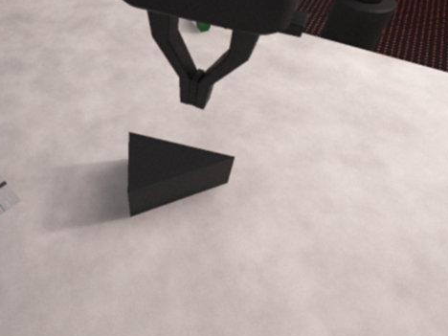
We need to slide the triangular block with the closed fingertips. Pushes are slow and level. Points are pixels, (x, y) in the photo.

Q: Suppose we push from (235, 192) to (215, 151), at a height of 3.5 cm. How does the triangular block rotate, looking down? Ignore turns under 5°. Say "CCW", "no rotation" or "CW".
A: CCW
